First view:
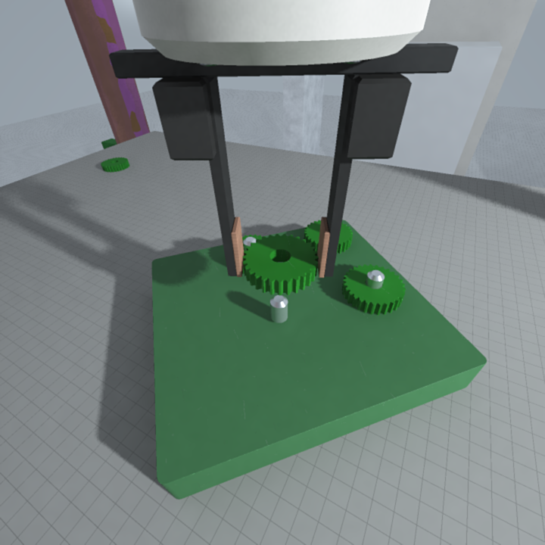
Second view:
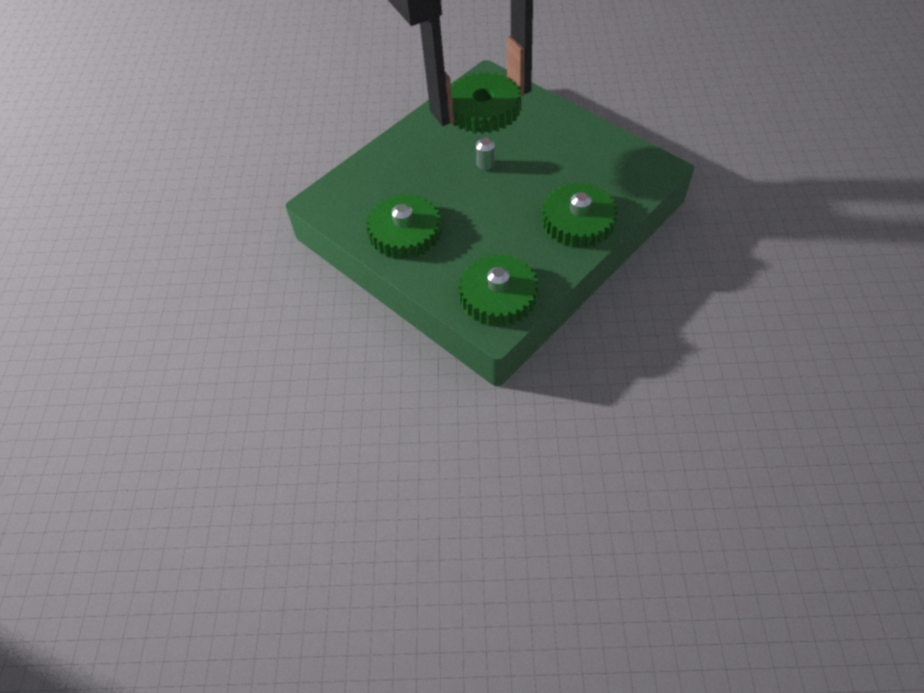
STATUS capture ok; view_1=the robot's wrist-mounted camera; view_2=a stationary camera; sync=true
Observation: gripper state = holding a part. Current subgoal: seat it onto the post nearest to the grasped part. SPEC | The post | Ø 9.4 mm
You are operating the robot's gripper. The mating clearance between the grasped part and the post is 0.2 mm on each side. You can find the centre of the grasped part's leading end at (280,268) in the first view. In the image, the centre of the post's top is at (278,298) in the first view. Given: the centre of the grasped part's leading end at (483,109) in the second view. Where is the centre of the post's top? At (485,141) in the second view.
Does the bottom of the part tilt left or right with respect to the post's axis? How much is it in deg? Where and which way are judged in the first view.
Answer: left, 1 degree

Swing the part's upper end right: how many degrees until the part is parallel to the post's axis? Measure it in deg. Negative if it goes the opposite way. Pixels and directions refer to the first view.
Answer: -1

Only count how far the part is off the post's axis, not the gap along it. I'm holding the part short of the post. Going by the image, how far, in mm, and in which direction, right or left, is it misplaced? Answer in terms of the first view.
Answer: 1.1 mm, right

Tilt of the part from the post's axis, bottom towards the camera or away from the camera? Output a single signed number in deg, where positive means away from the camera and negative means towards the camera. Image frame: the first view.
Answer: +2
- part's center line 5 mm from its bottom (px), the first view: (280,260)
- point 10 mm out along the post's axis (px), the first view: (278,285)
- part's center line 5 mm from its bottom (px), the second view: (483,100)
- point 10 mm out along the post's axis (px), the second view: (485,125)
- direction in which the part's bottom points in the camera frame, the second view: [0.06, 0.57, 0.82]
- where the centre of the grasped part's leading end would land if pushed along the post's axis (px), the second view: (484,143)
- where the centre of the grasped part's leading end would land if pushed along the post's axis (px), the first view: (280,297)
